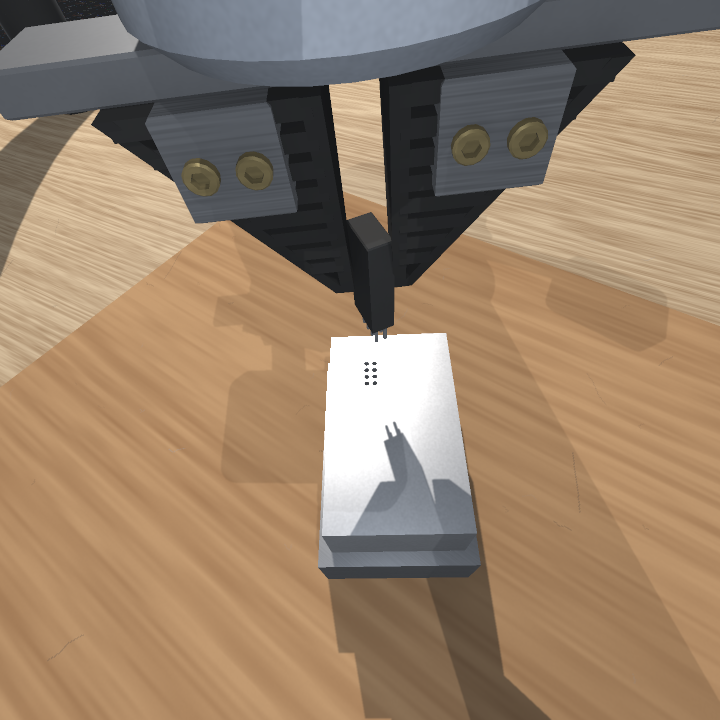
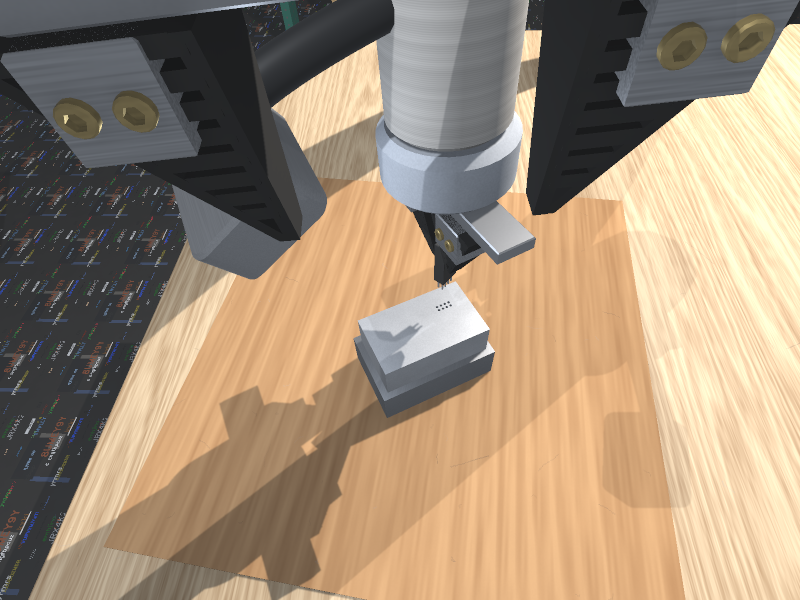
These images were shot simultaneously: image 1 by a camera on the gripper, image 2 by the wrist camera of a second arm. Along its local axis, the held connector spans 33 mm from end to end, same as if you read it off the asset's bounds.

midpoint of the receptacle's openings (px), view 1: (370, 373)
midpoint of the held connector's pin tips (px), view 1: (374, 329)
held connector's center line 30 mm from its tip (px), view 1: (370, 241)
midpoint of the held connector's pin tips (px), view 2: (444, 283)
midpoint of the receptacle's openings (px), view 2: (443, 306)
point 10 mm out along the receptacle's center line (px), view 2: (444, 295)
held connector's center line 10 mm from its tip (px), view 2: (445, 271)
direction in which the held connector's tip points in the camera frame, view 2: [0.05, 0.59, 0.81]
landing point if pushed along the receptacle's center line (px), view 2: (443, 309)
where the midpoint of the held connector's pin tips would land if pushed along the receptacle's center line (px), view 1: (377, 376)

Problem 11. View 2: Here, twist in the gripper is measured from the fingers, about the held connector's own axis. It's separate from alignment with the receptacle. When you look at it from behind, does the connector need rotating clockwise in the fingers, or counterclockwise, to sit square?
clockwise

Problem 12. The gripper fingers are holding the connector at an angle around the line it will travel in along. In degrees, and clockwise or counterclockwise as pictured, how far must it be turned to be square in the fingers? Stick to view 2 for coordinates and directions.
21 degrees, clockwise

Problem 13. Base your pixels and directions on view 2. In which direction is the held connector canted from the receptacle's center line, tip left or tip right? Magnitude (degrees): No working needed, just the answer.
0 degrees

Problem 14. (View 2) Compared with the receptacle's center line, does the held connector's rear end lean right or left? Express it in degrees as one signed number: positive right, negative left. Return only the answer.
0

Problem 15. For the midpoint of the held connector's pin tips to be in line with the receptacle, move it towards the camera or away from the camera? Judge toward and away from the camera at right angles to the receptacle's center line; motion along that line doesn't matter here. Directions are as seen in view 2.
away

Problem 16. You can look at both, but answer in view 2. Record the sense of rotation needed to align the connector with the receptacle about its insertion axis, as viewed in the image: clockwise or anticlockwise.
clockwise

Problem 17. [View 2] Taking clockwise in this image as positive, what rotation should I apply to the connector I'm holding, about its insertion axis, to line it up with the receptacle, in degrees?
+24°

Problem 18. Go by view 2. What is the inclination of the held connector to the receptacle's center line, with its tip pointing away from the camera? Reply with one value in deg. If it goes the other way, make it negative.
0
